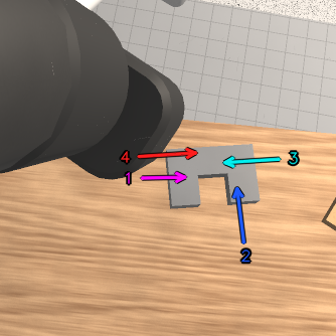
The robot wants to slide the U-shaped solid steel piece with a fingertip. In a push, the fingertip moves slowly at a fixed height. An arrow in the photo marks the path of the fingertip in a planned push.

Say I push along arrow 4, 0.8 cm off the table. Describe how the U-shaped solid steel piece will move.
It slides, and turns clockwise by about 25° (seen from above).
